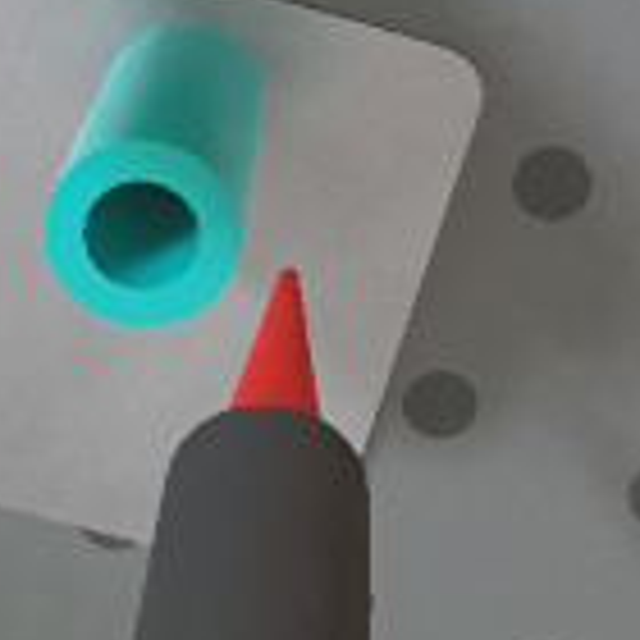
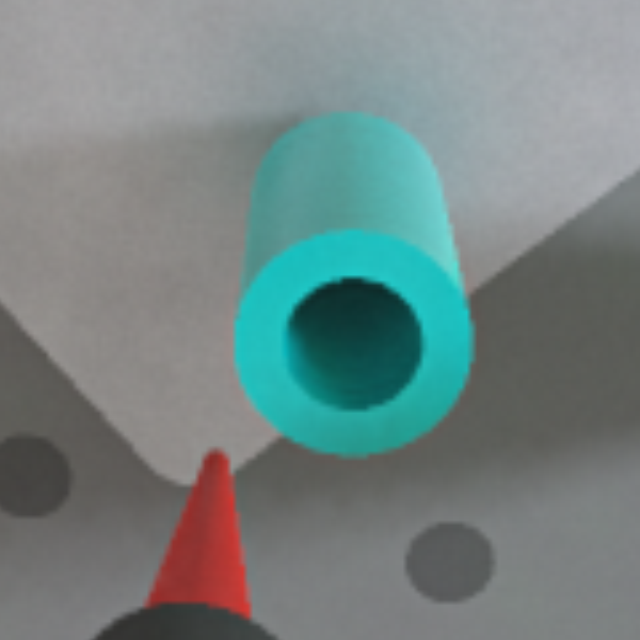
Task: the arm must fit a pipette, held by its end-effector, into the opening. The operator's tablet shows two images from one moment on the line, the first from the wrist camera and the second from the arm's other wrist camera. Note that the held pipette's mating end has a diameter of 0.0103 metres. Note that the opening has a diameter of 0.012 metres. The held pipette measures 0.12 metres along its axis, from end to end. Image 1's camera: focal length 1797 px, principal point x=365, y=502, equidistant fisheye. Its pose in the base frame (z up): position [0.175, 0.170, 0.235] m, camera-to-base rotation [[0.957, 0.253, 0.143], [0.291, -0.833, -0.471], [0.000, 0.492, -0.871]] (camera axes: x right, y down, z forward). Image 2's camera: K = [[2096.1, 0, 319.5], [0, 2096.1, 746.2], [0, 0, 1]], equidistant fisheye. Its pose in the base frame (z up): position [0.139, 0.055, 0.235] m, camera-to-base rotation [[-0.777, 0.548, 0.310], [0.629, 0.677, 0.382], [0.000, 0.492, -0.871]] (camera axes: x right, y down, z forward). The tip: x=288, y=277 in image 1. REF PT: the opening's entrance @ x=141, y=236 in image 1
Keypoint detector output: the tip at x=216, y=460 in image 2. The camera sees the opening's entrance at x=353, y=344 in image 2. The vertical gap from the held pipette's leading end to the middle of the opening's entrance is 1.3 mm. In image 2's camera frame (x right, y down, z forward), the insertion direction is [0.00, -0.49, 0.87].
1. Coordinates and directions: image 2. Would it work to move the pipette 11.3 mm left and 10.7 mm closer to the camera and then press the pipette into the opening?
Not yet. That move goes the wrong way. Shift the pipette 11.3 mm right and 10.7 mm closer to the camera. Then push it straight in.
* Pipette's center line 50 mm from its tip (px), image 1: x=263, y=525
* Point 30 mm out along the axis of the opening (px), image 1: x=102, y=360
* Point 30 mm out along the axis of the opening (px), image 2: x=359, y=476
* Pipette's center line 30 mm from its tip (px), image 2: x=198, y=610
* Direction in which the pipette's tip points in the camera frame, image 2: [0.00, -0.49, 0.87]
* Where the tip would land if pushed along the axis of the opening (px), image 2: x=217, y=454
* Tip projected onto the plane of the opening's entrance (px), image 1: x=289, y=272
